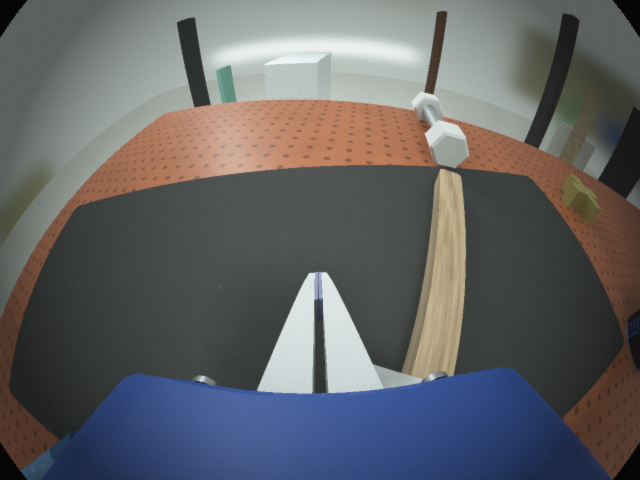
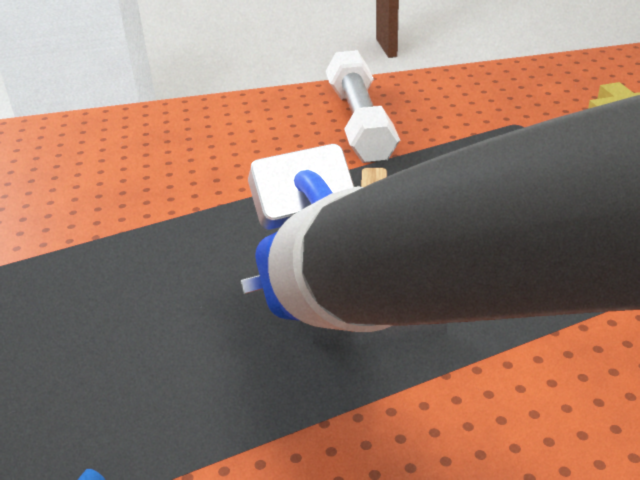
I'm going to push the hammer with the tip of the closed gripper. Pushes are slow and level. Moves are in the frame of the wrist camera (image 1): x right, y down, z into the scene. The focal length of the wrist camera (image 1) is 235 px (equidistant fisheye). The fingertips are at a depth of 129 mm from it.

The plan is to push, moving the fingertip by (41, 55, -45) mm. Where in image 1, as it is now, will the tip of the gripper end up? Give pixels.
(407, 410)

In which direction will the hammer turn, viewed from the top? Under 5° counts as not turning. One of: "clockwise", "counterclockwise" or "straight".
counterclockwise

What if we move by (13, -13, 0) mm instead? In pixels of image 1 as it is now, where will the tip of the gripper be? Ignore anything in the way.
(341, 258)

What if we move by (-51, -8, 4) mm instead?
(233, 265)
